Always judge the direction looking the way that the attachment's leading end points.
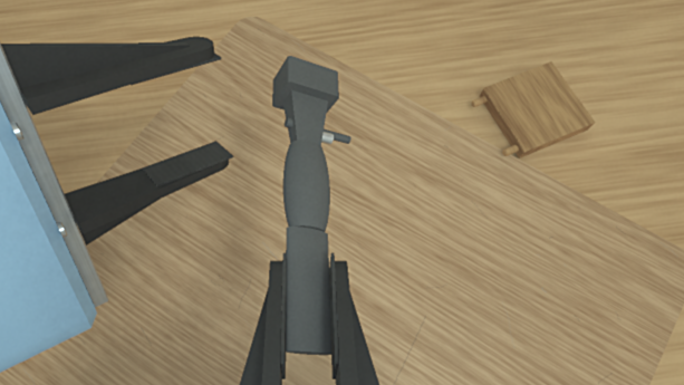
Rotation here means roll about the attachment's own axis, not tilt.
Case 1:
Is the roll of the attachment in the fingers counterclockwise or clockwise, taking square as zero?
Clockwise

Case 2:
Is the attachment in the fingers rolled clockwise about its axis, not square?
Yes
